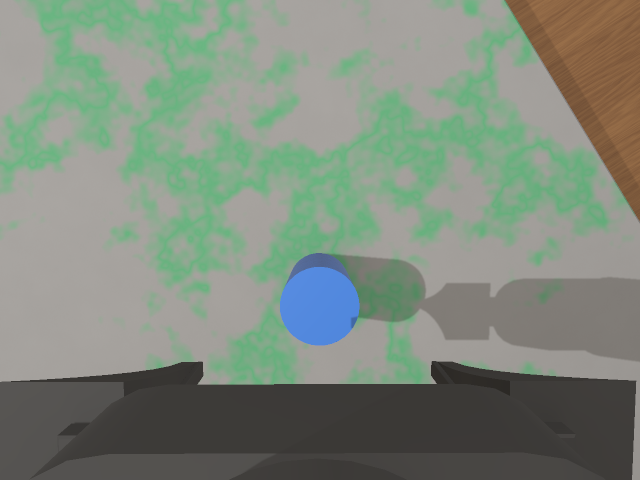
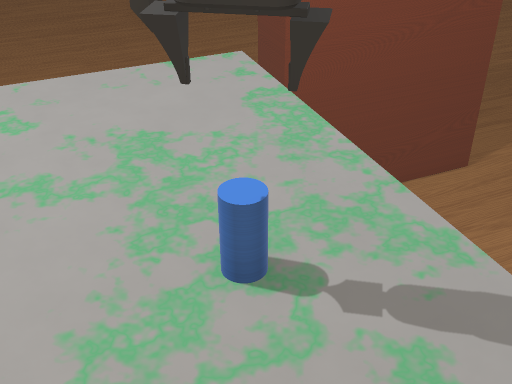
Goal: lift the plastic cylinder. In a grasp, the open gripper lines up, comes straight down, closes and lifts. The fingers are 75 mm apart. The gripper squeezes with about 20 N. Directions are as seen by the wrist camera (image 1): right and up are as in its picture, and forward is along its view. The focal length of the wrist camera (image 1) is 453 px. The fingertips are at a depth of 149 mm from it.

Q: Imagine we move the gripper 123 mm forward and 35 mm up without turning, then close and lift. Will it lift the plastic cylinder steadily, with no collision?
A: No.

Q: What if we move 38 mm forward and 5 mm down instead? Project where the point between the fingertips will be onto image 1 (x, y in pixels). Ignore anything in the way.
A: (317, 353)

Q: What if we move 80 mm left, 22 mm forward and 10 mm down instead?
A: (107, 377)

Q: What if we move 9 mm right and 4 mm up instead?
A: (345, 355)

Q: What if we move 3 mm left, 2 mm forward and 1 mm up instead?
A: (309, 362)

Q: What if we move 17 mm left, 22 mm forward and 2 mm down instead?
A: (271, 357)

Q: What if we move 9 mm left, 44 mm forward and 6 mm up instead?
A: (297, 326)

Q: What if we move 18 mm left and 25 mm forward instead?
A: (271, 349)

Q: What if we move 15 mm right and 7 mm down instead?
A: (364, 390)
